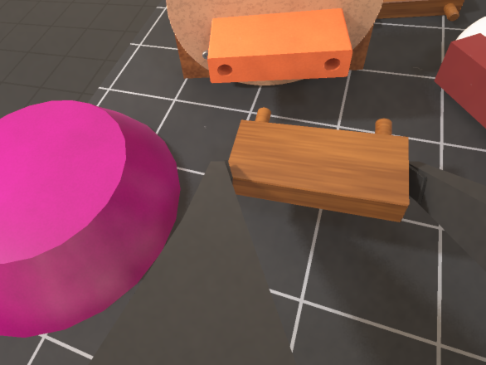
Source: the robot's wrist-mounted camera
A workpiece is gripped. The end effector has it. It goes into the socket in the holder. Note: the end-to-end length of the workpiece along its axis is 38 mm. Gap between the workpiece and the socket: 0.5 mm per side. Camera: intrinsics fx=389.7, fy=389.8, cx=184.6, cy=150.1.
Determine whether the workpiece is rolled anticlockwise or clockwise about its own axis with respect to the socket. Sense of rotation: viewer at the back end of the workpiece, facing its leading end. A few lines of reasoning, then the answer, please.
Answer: Across its leading end, its midline runs from (258, 110) to (391, 123)
Matched to the socket, that would run from (258, 109) to (391, 124)
So it's rolled about 2° anticlockwise
=> anticlockwise
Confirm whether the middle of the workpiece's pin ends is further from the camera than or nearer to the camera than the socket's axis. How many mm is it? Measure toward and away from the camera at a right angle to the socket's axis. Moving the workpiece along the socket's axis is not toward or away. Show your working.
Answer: Leading end at (321, 116), socket at (277, 67)
Gap along the axis ≈ 22.6 mm
Pushed straight in, it lands at (315, 77)
Its miss has a component of 15.4 px further from the camera
Scale that way ≈ 1.82 px/mm
Offset = 15.4 / 1.82 = 8.5 mm
=> further, 8.5 mm
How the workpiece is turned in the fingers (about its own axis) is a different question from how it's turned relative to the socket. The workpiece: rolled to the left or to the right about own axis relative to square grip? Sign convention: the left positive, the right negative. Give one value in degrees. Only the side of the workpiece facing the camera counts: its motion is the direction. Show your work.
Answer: Across its leading end, its midline runs from (258, 110) to (391, 123)
Square in the fingers, that would run from (259, 102) to (387, 131)
So it's rolled about 12° to the left
=> 12
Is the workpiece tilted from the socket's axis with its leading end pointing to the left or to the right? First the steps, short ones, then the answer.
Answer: Leading end at (321, 116)
30 mm back along its center line: (311, 179)
If it were straight, that would be at (330, 180)
The difference has a component of 18.9 px to the left
At about 3.08 px/mm, that's 18.9 / 3.08 = 6.1 mm
Its back end leans asin(6.1 / 30) = 12° that way, so its leading end points to the right
=> right
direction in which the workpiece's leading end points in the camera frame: [0.31, -0.78, 0.55]
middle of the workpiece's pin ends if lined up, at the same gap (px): (279, 106)
